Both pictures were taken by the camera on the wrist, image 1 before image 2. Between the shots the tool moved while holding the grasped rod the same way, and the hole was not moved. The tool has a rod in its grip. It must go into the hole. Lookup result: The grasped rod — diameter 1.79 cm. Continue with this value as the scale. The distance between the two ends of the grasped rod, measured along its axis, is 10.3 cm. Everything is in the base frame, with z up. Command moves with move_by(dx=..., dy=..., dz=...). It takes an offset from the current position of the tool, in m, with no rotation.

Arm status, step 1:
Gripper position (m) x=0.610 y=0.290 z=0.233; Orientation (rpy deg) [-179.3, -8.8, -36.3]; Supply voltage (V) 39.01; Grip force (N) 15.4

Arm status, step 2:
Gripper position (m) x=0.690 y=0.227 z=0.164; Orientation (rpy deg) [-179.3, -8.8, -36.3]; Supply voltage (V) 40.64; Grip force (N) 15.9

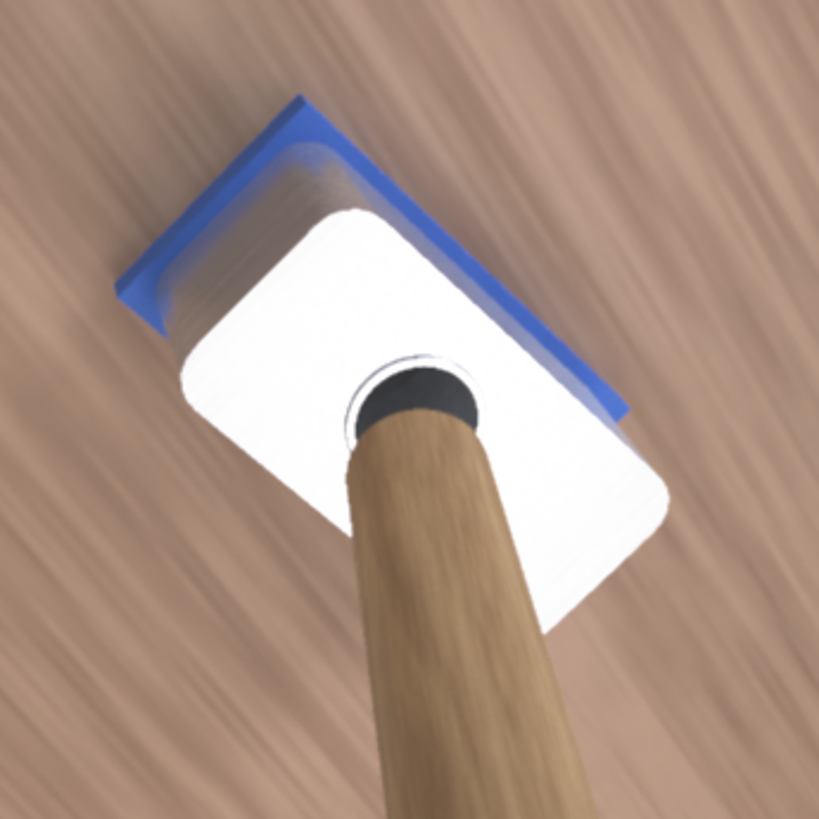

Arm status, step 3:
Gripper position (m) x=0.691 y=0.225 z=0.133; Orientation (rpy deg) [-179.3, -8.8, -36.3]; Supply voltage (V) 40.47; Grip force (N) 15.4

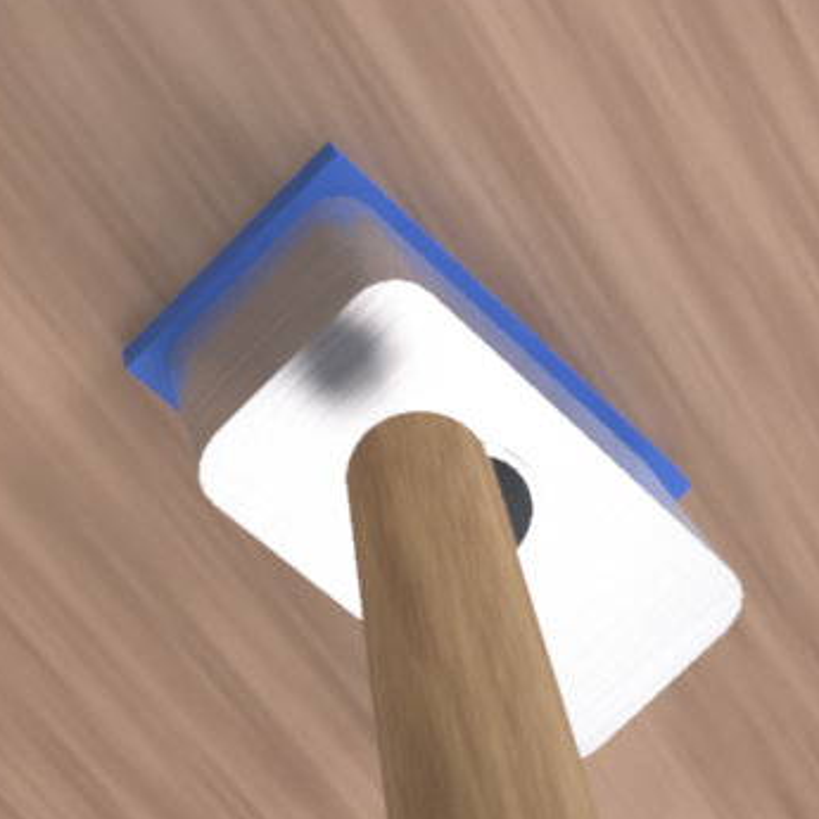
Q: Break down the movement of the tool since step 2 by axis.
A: x=0.001 y=-0.002 z=-0.031
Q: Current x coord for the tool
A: 0.691
